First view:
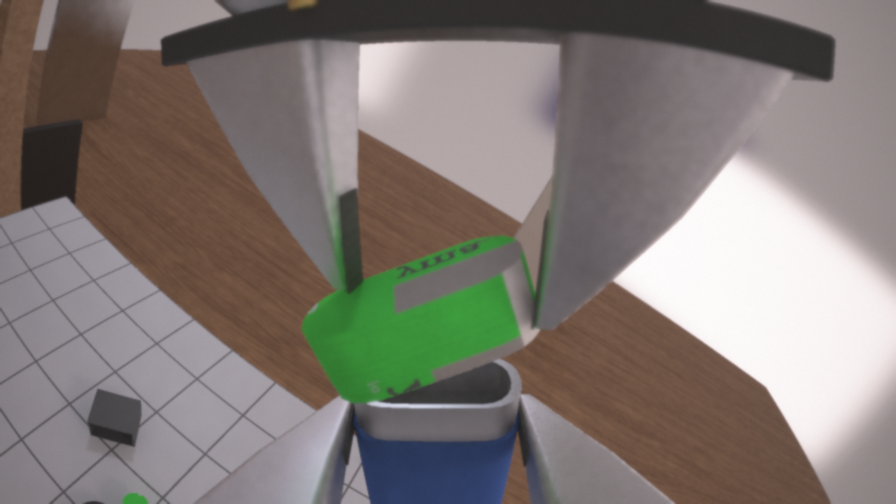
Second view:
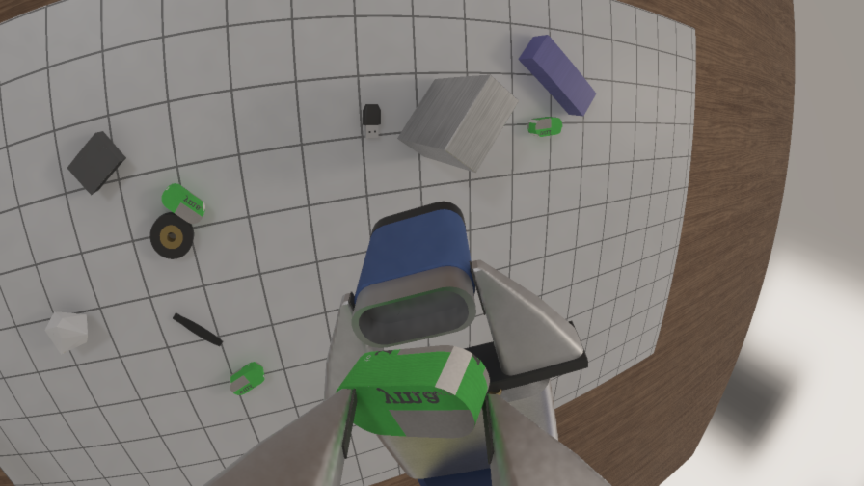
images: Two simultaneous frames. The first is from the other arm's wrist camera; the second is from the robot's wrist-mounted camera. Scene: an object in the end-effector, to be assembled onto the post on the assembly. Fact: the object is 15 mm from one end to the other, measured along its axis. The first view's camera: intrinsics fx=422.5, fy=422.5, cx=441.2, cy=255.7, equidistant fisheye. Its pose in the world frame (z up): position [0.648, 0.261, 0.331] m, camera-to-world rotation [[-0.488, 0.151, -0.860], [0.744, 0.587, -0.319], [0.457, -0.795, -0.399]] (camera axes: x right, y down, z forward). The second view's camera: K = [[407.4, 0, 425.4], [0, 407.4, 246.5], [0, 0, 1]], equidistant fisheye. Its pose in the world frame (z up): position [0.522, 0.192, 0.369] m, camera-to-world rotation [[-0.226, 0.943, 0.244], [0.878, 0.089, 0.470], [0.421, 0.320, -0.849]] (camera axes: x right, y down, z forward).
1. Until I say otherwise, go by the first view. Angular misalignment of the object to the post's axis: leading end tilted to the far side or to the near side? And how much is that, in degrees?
5° to the near side
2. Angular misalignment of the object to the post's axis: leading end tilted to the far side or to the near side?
Near side
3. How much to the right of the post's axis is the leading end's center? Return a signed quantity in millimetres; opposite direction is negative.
0.0
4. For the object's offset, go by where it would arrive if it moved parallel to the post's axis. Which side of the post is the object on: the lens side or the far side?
the lens side
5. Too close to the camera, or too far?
Too close.
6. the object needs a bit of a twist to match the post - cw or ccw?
cw
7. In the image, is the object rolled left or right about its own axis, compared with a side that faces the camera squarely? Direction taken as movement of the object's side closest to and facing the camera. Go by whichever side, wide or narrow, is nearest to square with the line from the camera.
Left
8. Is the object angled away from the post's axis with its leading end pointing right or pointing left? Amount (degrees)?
20° right
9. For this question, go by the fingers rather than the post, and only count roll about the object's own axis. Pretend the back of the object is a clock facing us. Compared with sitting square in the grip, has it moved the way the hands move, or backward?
It has moved backward, 27°.
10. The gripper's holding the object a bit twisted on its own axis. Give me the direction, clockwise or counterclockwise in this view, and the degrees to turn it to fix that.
Clockwise, 27°
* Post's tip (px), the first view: (436, 380)
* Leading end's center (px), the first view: (436, 349)
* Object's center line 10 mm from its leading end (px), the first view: (418, 306)
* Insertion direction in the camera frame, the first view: [-0.01, 0.90, 0.44]
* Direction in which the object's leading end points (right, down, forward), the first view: [0.33, 0.88, 0.34]
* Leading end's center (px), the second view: (419, 374)
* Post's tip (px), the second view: (412, 319)
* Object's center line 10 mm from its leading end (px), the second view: (406, 400)
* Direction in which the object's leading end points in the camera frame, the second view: [0.35, -0.47, 0.81]
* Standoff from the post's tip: 15.6 mm
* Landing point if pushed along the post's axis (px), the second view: (420, 338)
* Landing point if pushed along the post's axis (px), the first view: (436, 406)
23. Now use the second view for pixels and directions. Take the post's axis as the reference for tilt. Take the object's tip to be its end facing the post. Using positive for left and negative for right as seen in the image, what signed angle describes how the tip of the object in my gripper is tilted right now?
-20°
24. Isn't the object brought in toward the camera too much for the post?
No
